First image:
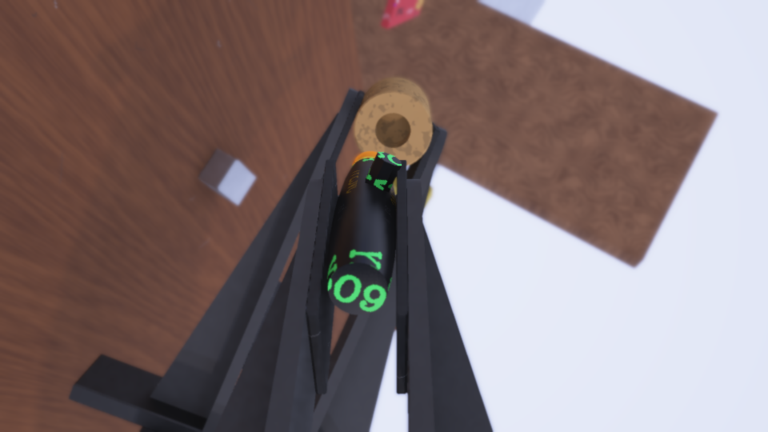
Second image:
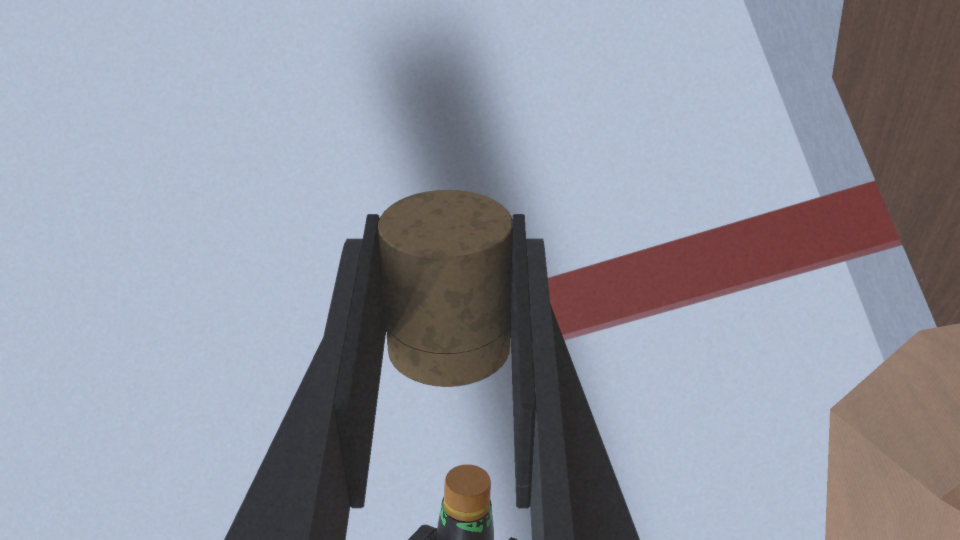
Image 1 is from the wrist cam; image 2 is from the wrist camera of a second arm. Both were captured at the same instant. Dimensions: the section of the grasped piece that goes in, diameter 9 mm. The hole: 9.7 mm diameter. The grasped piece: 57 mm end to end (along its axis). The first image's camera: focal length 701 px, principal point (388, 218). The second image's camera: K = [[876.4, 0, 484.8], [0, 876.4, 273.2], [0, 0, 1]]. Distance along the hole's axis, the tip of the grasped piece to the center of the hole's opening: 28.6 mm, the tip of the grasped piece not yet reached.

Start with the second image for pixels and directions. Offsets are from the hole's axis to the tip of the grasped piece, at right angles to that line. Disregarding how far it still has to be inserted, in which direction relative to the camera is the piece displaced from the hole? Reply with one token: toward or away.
toward
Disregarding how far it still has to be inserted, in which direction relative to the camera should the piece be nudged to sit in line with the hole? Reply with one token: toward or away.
away
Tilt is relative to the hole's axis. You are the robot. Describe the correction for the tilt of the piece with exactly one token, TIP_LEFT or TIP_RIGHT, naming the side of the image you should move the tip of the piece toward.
TIP_LEFT
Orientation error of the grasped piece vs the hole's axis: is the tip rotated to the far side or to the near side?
far side
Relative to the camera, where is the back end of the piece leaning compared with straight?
Toward the camera
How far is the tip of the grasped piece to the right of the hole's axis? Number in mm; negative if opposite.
3
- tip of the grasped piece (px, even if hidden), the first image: (370, 168)
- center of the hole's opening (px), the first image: (392, 130)
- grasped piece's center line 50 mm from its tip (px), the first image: (360, 268)
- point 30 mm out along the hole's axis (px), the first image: (389, 158)
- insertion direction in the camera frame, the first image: [0.03, -0.34, 0.94]
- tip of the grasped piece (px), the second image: (467, 479)
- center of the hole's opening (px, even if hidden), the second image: (449, 348)
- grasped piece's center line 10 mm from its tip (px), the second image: (466, 517)
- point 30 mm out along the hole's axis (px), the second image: (452, 467)
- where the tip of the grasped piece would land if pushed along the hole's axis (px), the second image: (466, 363)
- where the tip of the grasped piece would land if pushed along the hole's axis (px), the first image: (376, 140)
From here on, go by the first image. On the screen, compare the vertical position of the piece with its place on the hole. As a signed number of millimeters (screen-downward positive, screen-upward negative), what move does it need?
-3 mm
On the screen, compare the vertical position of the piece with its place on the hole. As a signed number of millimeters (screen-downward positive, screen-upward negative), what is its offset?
+3 mm
